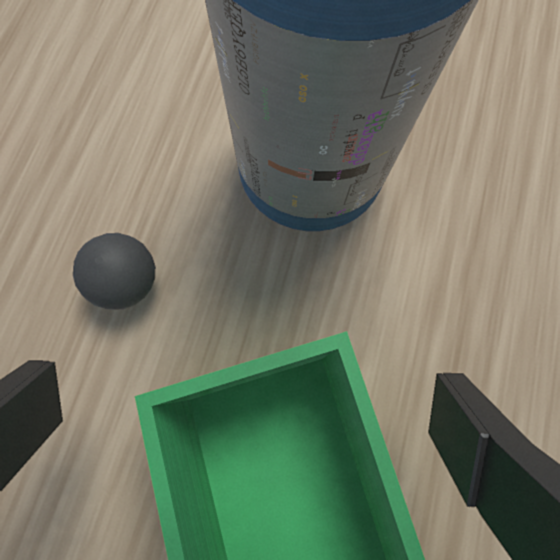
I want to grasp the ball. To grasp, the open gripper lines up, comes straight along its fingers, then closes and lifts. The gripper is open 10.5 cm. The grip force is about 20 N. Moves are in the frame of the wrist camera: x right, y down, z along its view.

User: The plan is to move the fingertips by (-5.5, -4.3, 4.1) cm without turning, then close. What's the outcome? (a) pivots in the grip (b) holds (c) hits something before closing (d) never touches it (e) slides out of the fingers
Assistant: b
